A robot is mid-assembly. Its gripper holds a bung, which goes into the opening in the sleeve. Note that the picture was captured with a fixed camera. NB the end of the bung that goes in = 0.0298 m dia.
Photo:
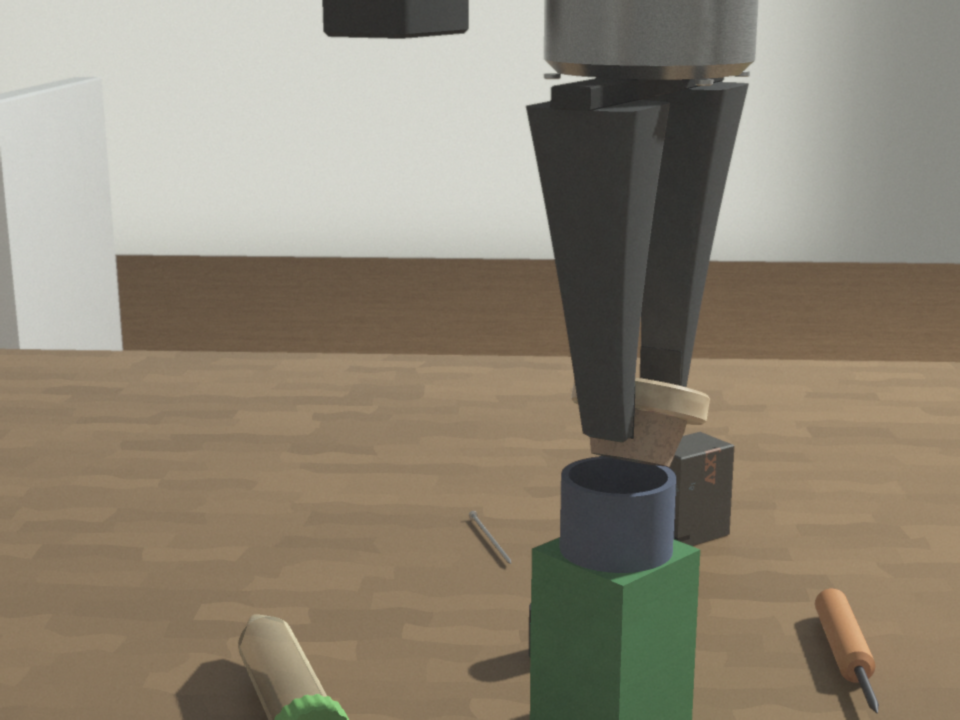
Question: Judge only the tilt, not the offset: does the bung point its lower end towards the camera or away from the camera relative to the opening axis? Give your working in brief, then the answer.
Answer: If it were straight, the bung would be seen about 70° from end-on
It's seen about 92° from end-on
Its top leans 92 - 70 = 22° away from the camera, so its lower end points towards the camera
Answer: towards
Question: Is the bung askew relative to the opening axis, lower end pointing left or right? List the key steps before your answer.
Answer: Lower end at [629, 459]
20 mm back along its center line: [640, 395]
If it were straight, that would be at [631, 397]
The difference has a component of 8.9 px right
At about 3.31 px/mm, that's 8.9 / 3.31 = 2.7 mm
Its top leans asin(2.7 / 20) = 8° that way, so its lower end points left
Answer: left
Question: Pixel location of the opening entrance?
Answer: [618, 475]
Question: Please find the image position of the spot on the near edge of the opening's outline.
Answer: [617, 493]
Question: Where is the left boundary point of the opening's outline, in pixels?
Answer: [568, 473]
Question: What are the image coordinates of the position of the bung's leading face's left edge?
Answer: [591, 453]
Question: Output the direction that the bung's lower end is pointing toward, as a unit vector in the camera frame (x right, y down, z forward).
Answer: [-0.18, 0.98, -0.09]
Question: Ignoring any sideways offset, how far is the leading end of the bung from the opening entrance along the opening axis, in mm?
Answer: 4.9 mm
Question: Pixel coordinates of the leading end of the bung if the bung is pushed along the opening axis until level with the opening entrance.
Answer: [629, 475]
